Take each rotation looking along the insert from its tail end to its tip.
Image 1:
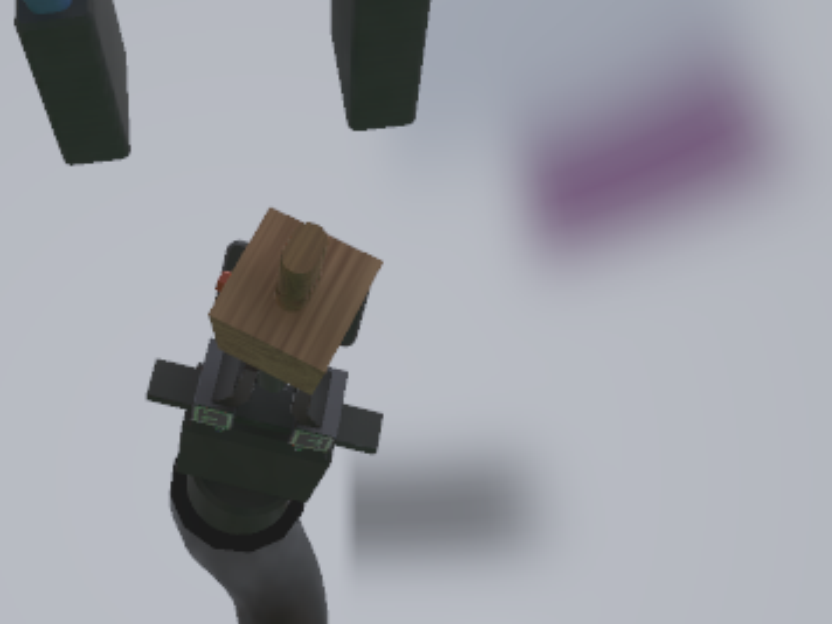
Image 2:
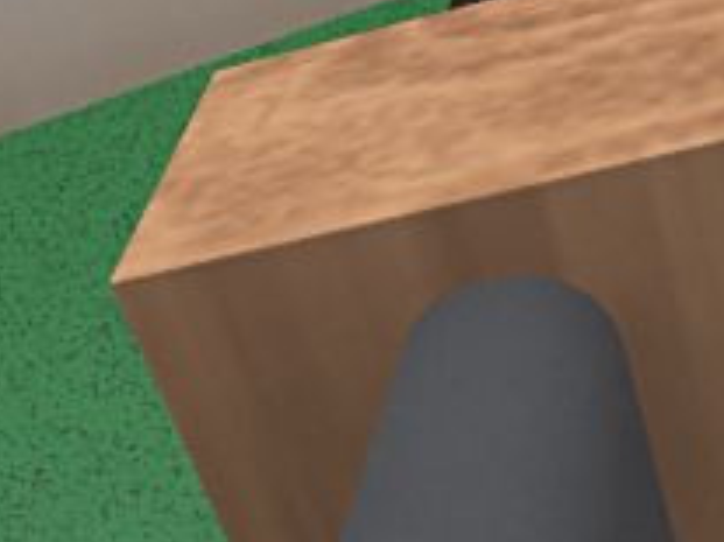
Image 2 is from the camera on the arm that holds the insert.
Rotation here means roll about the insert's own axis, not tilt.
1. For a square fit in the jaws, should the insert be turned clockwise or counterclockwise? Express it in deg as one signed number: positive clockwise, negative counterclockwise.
15
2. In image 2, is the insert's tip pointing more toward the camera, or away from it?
Away
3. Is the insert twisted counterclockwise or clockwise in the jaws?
Counterclockwise
